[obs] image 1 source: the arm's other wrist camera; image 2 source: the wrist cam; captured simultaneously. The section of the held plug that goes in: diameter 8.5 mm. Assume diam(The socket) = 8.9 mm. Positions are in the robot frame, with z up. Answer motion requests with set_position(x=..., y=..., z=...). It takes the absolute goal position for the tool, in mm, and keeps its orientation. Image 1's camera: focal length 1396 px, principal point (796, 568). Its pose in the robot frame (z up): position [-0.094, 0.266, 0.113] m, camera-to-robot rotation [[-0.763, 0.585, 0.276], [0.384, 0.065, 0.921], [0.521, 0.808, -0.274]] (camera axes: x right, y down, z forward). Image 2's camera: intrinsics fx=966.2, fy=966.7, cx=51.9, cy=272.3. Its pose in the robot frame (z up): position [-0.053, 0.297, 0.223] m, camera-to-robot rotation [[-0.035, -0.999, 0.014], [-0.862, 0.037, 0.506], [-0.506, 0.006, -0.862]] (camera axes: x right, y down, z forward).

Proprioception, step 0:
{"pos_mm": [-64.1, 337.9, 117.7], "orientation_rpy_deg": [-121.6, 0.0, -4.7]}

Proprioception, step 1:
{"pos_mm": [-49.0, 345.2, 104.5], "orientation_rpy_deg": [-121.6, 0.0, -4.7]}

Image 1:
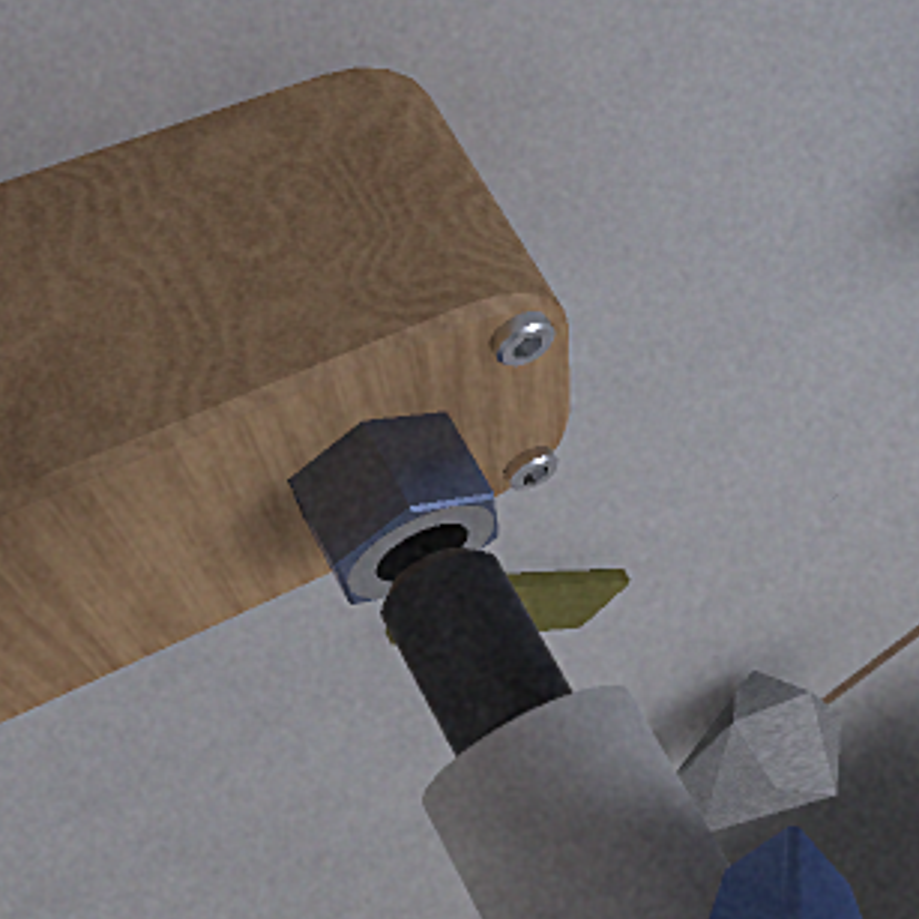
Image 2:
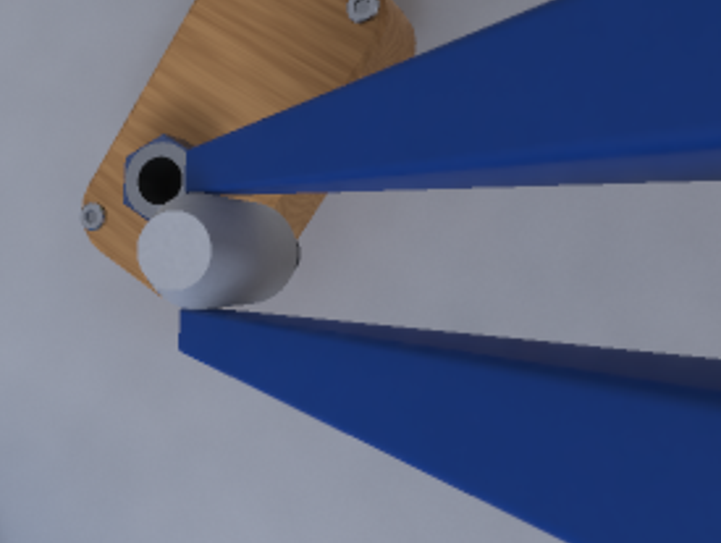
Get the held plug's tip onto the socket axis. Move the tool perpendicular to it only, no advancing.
set_position(x=-34.1, y=371.1, z=104.5)
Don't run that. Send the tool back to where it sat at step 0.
set_position(x=-64.1, y=337.9, z=117.7)
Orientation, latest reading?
[-121.6, 0.0, -4.7]
